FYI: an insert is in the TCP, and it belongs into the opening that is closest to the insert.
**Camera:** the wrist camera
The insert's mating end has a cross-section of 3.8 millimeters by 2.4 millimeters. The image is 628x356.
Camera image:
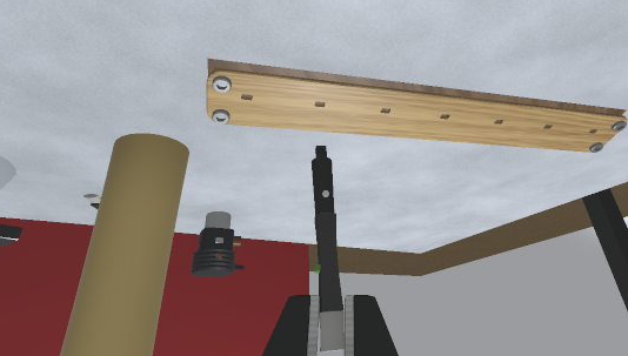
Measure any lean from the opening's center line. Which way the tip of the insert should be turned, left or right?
It should be turned to the left.
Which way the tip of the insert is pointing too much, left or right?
It points too much to the right.
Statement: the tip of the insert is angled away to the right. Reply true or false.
true
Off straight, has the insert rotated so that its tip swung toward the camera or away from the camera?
Toward the camera
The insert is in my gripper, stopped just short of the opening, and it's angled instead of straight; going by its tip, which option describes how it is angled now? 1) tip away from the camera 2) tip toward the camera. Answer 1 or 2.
2
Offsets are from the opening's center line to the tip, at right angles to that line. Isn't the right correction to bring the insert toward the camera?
No
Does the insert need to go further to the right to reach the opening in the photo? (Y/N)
Y
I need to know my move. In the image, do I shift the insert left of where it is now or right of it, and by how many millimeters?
Right of it, 1.4 mm
